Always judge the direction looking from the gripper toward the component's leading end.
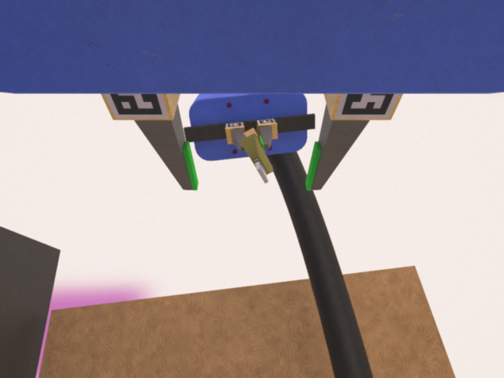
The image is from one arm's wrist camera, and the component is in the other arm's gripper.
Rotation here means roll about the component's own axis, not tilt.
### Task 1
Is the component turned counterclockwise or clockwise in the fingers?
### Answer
Clockwise
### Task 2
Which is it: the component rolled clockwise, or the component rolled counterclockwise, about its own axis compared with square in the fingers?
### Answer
Clockwise
